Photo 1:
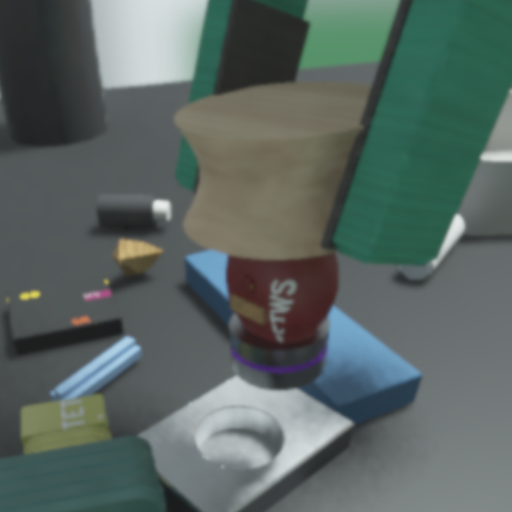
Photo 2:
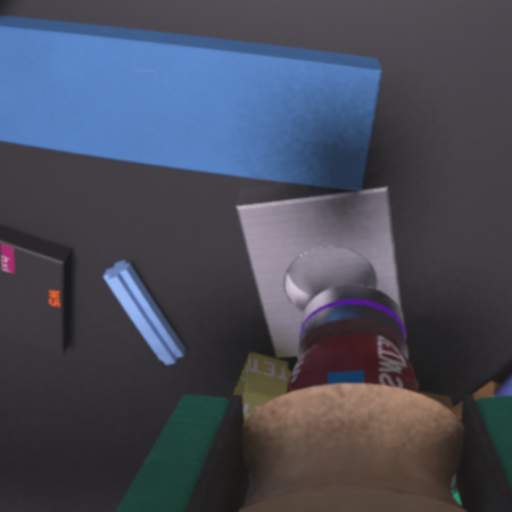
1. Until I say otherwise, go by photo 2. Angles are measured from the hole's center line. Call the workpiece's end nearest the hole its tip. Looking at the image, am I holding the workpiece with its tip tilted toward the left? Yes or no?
No
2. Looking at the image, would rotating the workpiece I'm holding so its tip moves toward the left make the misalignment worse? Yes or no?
No
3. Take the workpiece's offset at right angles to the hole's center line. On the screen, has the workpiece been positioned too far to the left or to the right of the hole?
It has been positioned too far to the right.
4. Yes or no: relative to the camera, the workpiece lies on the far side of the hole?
No
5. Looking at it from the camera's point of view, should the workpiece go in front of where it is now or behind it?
behind
